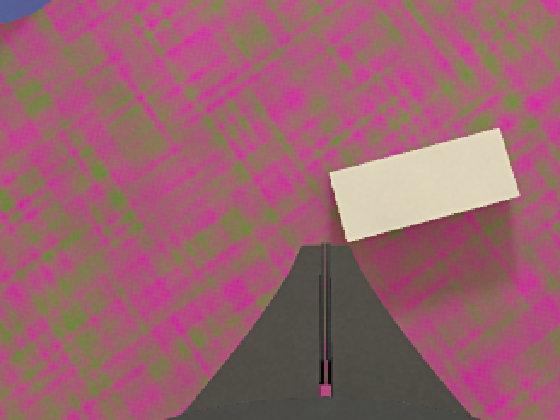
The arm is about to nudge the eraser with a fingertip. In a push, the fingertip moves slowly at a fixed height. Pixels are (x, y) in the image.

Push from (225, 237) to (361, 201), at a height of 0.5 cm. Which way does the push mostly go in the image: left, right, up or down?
right

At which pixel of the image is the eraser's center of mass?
(421, 185)

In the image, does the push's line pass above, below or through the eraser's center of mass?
Through it

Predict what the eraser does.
It slides along with almost no turn.
